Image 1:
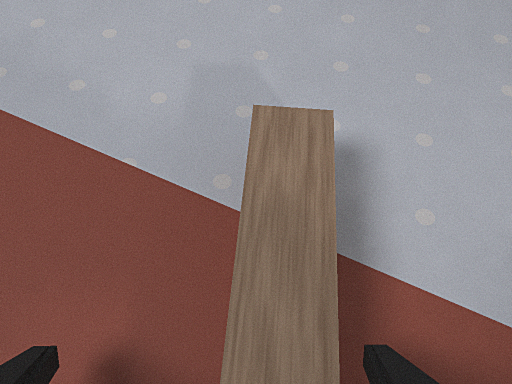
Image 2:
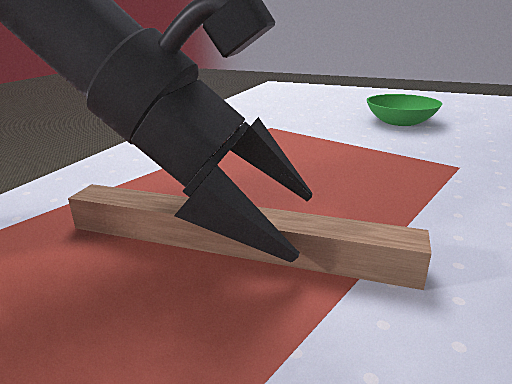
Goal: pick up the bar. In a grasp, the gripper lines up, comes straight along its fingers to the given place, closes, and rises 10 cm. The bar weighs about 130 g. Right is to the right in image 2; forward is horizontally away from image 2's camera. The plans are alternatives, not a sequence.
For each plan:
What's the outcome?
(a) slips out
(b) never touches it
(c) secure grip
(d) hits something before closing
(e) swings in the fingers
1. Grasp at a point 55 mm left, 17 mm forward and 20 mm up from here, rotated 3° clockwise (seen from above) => b
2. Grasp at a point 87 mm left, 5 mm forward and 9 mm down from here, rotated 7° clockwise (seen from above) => c
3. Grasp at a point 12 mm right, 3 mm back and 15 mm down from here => d
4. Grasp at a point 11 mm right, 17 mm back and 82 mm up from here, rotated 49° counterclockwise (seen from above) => b
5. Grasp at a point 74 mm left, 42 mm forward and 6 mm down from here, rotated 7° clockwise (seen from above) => d
